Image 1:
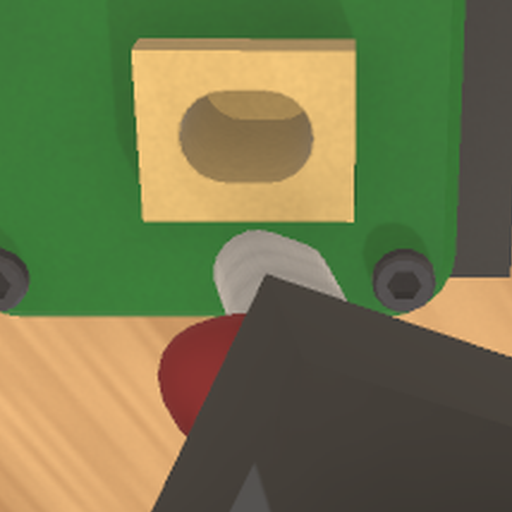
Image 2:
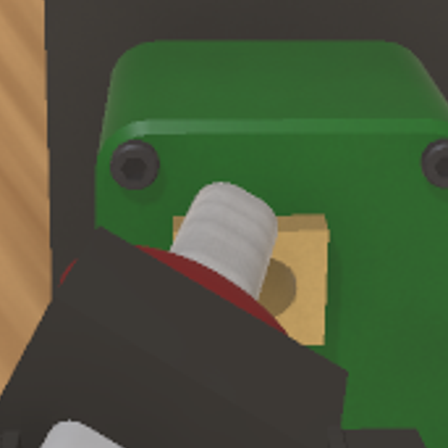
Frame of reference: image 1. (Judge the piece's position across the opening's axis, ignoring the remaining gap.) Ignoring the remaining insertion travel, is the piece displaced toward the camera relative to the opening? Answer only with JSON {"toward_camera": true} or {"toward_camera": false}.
{"toward_camera": false}
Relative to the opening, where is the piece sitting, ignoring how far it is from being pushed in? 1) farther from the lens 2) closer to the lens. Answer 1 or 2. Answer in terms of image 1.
1
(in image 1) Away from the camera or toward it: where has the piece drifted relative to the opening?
Away from it
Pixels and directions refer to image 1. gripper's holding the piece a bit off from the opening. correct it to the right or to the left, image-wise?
to the left
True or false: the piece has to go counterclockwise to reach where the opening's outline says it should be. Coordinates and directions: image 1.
True.
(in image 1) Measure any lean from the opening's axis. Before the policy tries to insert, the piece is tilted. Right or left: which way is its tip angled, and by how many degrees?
Left, 14 degrees
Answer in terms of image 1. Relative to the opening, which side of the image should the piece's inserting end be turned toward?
Right
